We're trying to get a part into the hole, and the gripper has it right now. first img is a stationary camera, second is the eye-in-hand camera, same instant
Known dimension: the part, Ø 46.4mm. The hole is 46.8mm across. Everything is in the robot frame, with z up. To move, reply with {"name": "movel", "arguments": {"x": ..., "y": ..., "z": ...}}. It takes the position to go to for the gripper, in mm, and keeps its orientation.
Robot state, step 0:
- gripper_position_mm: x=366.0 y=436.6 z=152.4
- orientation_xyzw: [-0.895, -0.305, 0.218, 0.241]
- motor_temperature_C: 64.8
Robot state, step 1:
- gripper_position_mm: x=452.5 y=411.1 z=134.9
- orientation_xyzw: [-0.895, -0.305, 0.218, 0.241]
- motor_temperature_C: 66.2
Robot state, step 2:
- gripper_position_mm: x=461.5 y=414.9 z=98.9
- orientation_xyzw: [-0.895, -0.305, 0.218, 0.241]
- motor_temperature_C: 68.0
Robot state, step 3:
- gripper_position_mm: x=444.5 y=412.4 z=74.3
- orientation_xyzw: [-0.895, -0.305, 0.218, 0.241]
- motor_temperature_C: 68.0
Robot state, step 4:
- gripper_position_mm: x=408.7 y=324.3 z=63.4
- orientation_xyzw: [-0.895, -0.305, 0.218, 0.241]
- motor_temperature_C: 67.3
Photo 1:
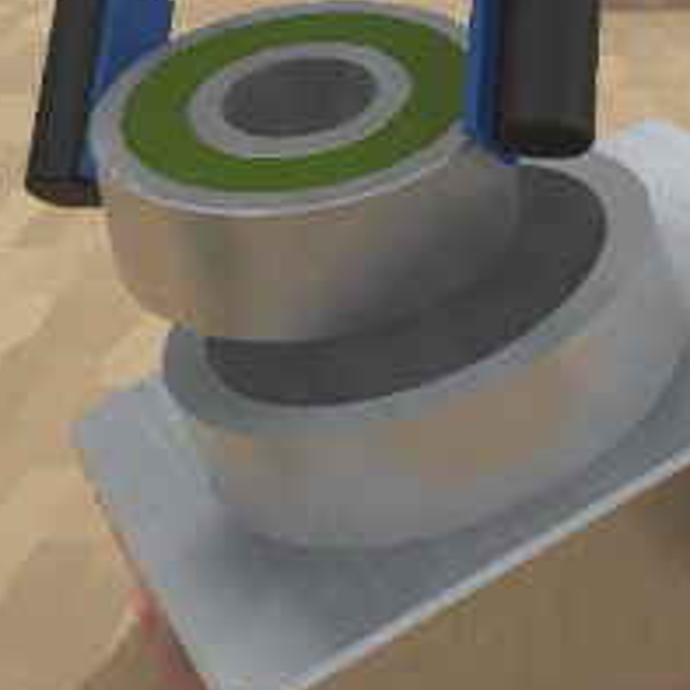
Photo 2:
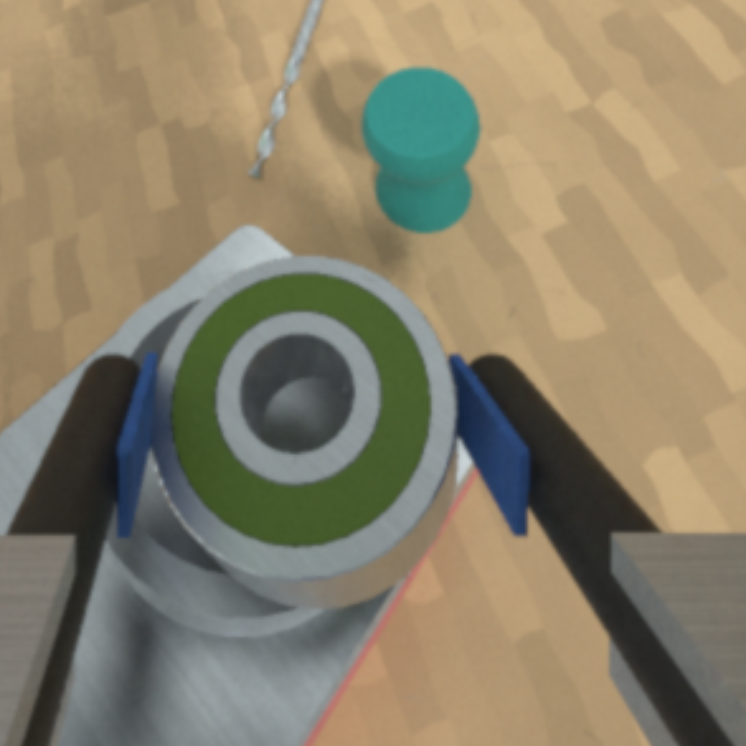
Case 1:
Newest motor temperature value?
67.3 C
